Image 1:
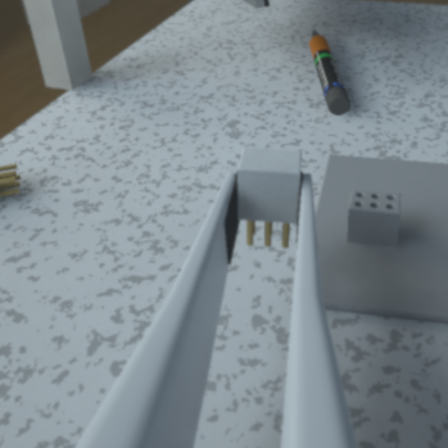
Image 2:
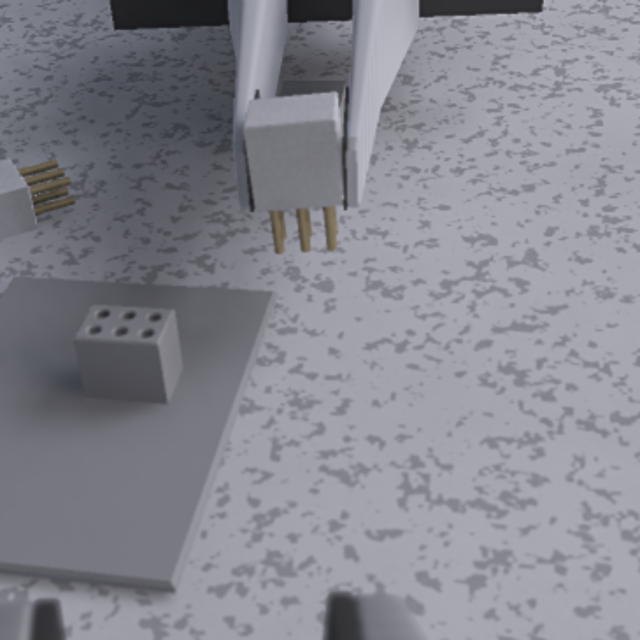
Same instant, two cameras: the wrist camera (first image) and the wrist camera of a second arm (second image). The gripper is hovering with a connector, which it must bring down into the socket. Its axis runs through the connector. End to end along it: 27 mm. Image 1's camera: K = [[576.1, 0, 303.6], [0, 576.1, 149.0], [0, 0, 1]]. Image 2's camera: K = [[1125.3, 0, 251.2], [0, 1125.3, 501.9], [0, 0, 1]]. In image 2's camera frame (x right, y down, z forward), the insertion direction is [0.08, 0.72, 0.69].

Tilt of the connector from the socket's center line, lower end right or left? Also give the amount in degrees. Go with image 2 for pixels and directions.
Right, 4°
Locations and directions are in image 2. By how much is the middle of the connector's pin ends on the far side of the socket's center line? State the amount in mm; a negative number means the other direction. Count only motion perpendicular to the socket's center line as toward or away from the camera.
17
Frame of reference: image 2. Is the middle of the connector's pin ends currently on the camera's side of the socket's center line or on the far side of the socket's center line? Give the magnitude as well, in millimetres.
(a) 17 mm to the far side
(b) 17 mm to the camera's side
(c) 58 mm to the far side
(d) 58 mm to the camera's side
a
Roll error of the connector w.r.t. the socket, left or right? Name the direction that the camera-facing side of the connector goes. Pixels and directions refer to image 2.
Right
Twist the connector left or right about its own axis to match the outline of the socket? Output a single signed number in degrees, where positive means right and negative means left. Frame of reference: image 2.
-7
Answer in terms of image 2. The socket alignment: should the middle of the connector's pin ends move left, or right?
Left
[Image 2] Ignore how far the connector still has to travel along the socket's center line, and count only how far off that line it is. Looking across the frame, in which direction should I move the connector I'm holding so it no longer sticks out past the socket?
To the left.
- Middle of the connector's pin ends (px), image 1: x=268, y=239
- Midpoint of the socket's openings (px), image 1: x=375, y=200
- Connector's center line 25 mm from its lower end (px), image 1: x=270, y=167
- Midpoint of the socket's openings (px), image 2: x=124, y=323
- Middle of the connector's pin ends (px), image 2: x=306, y=242
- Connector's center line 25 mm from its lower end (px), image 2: x=292, y=121
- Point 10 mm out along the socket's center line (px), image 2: x=115, y=277
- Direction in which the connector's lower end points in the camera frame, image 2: [0.14, 0.71, 0.69]
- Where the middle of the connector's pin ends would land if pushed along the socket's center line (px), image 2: x=307, y=252
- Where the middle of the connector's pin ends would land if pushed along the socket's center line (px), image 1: x=268, y=245
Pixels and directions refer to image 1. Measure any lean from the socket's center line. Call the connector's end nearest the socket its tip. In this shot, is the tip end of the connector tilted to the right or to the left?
It's tilted to the left.
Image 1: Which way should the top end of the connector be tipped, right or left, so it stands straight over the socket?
It should be tipped left.
